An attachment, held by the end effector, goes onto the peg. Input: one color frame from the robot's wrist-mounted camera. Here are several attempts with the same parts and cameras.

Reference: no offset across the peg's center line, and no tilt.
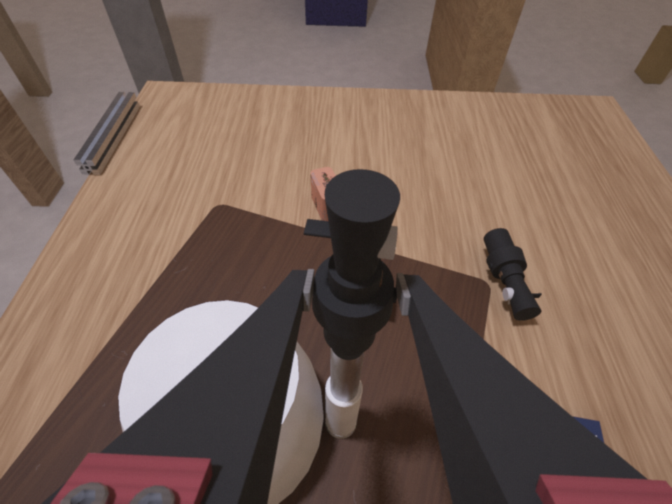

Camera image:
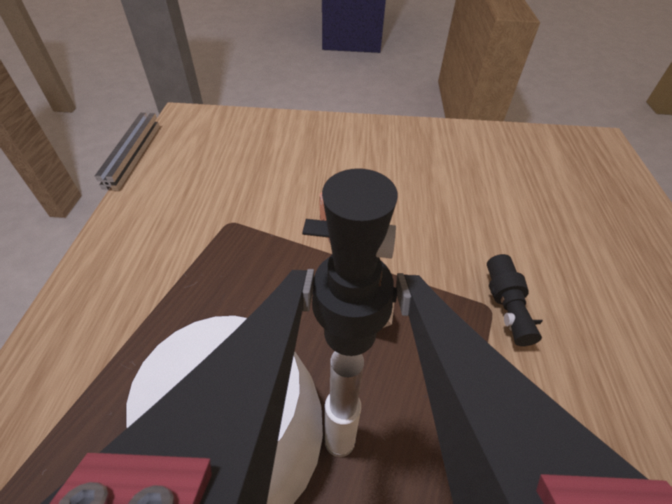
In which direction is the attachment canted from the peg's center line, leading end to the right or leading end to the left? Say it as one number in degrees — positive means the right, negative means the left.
1
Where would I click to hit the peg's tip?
(347, 361)
